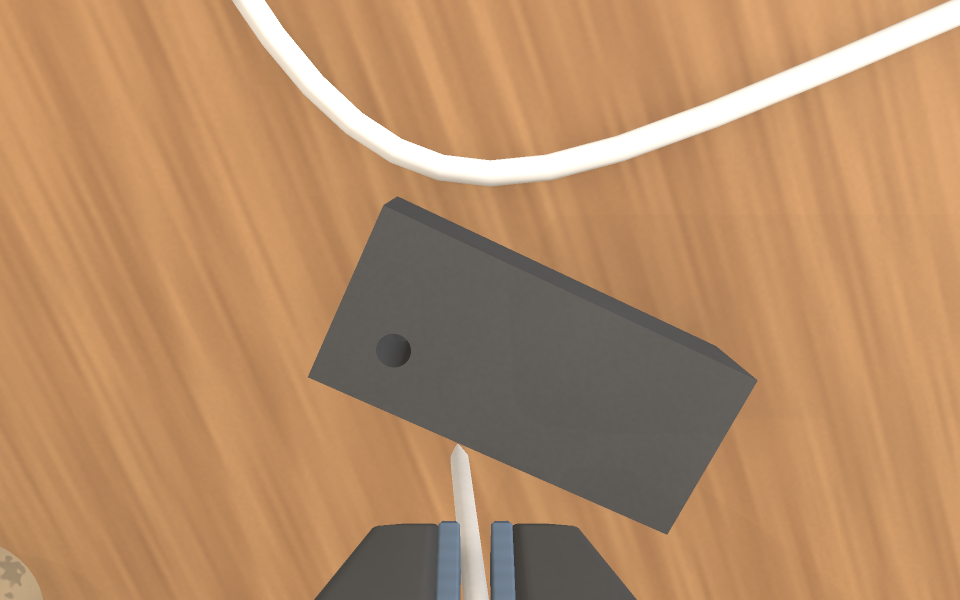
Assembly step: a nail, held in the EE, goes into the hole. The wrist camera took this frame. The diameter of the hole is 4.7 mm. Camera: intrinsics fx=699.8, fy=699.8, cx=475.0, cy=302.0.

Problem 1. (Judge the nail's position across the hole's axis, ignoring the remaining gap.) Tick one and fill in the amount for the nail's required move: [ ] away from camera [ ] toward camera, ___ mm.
Toward camera, 9.6 mm

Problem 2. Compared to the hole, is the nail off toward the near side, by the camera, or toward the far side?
Toward the far side, 9.6 mm.

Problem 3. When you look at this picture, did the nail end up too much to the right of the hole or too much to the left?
right

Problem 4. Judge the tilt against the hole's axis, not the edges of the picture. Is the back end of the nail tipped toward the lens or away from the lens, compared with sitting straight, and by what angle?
Away from the lens, 4.1°

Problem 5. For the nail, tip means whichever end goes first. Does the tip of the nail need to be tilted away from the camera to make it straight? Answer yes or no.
yes

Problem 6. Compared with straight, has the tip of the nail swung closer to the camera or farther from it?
closer

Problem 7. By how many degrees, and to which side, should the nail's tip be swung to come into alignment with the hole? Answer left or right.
5.7 degrees, right
